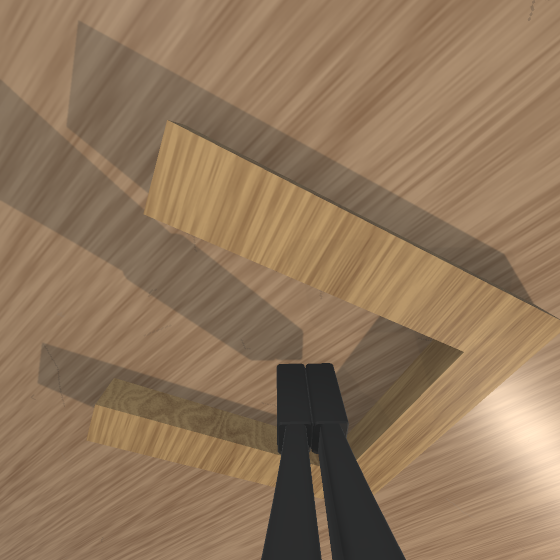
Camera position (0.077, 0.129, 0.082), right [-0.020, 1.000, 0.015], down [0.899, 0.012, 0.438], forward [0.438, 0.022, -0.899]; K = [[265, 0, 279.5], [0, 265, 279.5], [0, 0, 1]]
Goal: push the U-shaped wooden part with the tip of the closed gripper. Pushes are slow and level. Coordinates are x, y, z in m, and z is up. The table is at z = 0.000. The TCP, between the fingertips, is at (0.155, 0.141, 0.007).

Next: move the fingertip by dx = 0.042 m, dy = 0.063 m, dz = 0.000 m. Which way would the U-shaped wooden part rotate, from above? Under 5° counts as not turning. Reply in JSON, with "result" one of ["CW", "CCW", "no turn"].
{"result": "no turn"}
